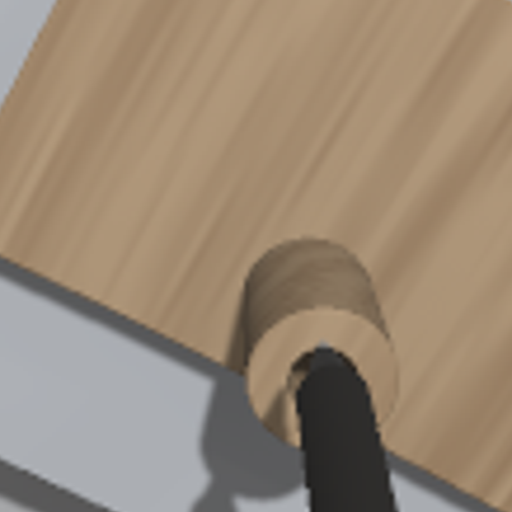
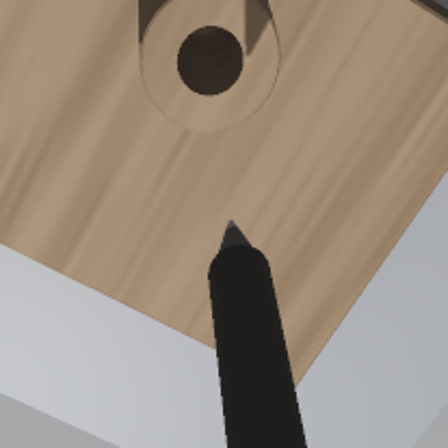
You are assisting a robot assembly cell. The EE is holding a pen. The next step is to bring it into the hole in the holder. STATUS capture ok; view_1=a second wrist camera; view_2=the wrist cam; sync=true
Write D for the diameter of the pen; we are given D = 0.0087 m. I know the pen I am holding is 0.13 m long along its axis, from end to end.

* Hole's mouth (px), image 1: (323, 381)
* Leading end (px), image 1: (322, 342)
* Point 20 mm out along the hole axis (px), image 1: (332, 430)
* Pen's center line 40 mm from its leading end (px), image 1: (346, 472)
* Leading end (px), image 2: (231, 222)
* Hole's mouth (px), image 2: (210, 61)
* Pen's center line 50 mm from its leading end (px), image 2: (255, 376)
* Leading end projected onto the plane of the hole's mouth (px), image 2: (220, 155)
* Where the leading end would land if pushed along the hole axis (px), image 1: (310, 283)

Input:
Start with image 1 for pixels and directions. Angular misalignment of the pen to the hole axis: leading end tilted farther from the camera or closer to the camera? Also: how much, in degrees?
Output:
Closer, 2°

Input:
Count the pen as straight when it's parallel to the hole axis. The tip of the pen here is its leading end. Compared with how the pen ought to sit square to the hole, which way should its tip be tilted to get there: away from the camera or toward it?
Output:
Away from the camera

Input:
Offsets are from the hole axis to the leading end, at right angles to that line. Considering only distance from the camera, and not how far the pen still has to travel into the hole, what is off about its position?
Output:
It is too close to the camera

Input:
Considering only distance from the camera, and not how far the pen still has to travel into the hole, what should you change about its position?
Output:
Move it farther from the camera

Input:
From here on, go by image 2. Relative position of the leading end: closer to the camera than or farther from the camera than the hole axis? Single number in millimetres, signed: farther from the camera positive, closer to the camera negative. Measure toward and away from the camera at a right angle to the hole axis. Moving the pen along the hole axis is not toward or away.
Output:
15.2

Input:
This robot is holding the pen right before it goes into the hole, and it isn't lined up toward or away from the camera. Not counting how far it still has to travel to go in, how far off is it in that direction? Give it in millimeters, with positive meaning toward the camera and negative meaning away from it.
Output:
-15.2 mm
